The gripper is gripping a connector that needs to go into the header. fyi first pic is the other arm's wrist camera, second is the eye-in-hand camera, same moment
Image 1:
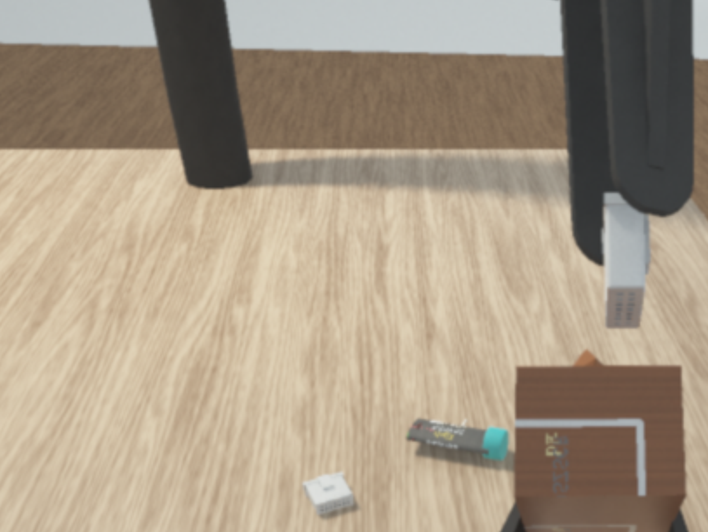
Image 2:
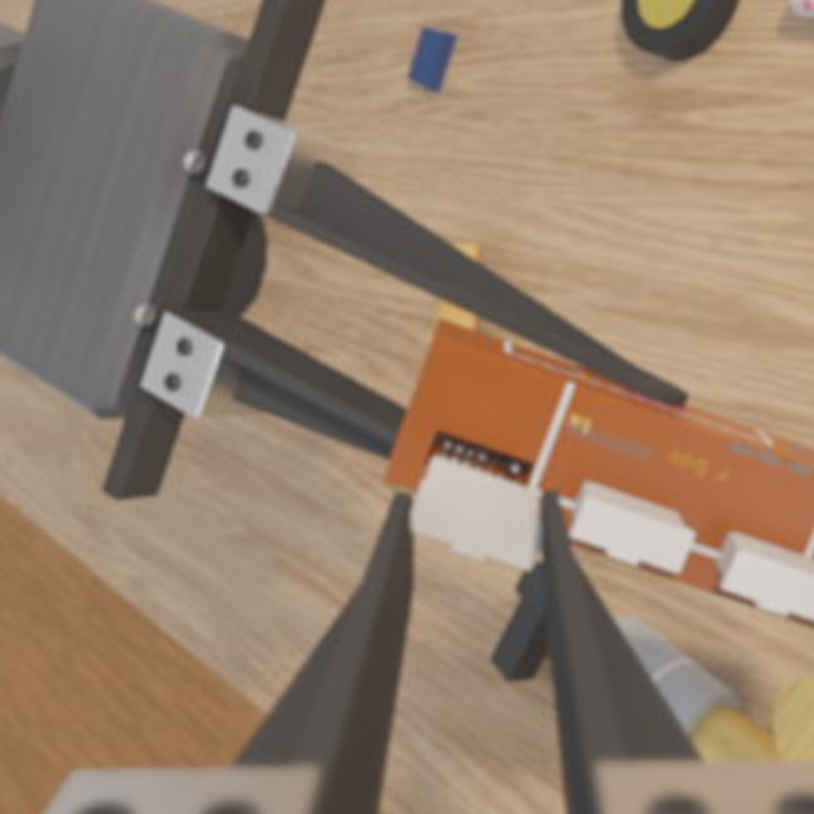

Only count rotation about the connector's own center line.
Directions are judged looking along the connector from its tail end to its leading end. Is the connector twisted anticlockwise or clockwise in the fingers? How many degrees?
clockwise, 21°
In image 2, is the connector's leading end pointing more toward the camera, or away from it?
away
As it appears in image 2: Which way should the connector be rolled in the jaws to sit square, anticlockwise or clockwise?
anticlockwise
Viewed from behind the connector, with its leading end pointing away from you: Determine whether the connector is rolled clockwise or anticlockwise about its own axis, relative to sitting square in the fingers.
clockwise
